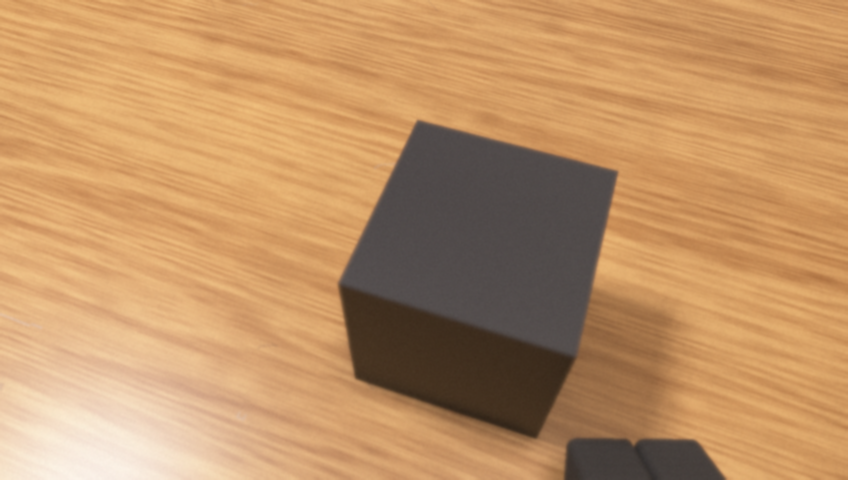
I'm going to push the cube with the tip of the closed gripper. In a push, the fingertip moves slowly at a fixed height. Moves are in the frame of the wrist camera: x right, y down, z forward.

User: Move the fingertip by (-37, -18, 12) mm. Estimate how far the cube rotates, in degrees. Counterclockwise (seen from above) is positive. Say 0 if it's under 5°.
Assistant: -51

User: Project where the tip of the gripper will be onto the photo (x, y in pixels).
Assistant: (412, 358)

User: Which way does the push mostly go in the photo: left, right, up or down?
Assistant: left

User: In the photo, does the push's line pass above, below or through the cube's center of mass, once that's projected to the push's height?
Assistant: Below it
